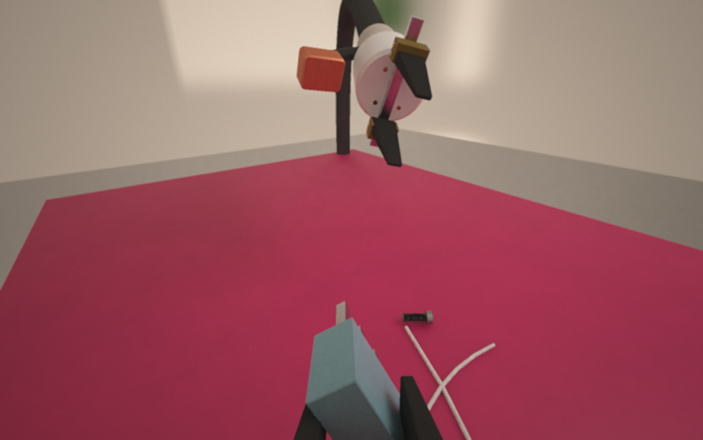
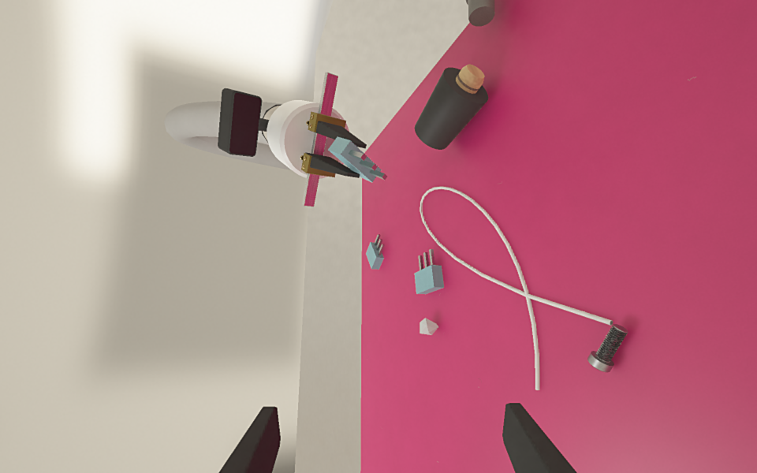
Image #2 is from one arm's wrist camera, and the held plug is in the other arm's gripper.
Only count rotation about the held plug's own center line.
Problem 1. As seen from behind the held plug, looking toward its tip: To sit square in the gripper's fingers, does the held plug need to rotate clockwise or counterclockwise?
Clockwise

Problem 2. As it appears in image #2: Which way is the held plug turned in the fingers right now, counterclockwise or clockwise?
Clockwise

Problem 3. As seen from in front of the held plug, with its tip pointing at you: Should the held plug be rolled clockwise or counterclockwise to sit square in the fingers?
Counterclockwise

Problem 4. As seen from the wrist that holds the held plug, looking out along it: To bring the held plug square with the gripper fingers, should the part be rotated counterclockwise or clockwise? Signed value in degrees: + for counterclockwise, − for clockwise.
-28
